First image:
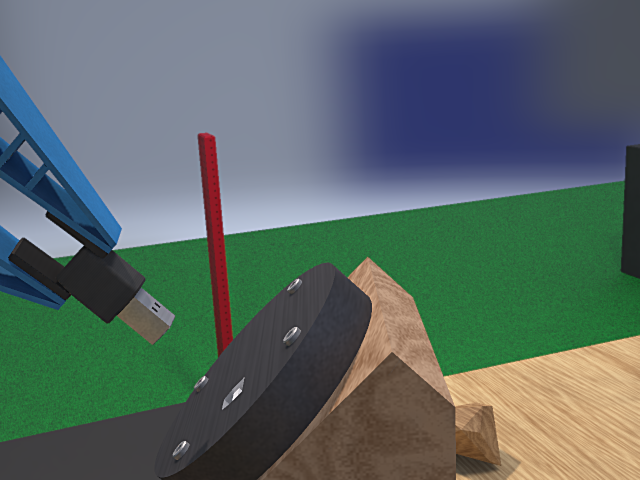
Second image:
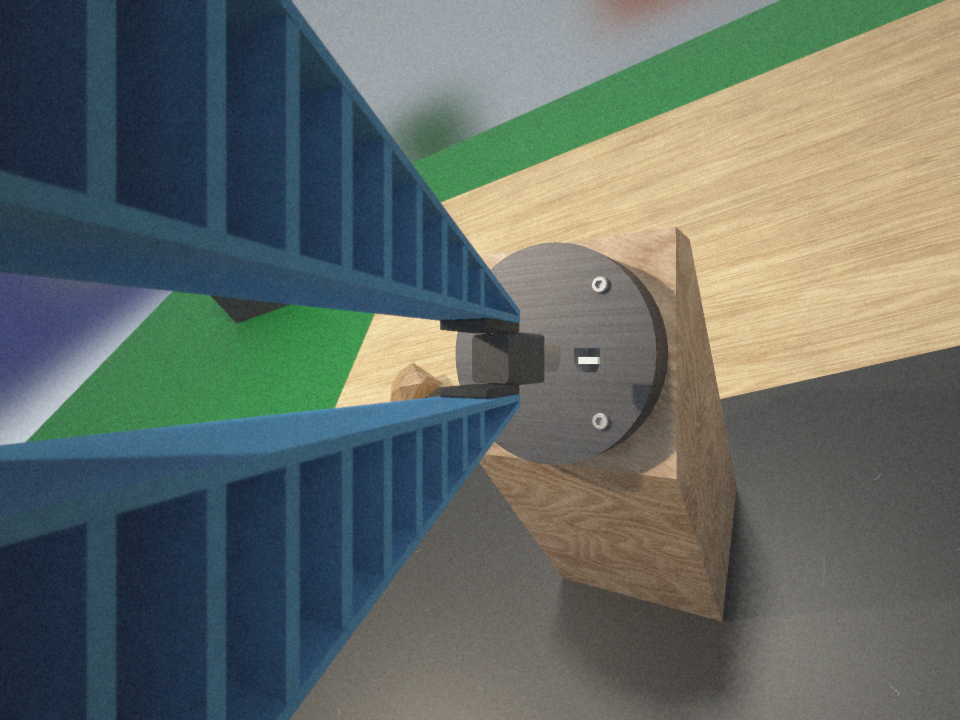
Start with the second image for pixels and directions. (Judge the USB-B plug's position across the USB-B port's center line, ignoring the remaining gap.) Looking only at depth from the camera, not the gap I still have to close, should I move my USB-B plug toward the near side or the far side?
Toward the near side.
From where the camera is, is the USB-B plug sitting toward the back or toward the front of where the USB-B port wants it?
back
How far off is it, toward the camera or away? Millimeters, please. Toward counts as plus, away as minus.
-2 mm
